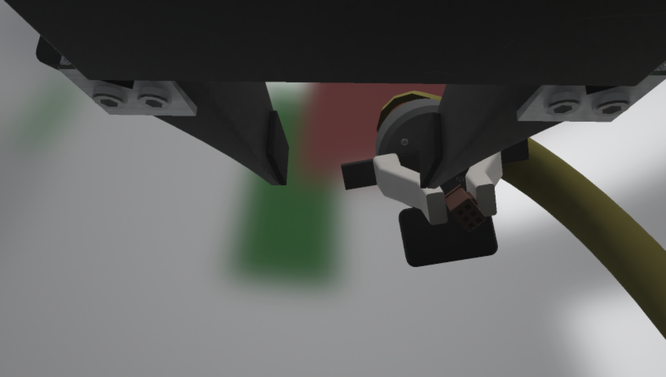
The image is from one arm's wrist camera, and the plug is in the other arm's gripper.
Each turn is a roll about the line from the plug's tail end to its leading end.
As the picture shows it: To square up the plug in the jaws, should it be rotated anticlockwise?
No
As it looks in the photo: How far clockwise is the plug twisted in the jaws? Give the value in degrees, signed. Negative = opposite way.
-30.3
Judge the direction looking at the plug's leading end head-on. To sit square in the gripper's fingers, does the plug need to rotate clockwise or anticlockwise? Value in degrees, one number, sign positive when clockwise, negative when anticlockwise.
30.3
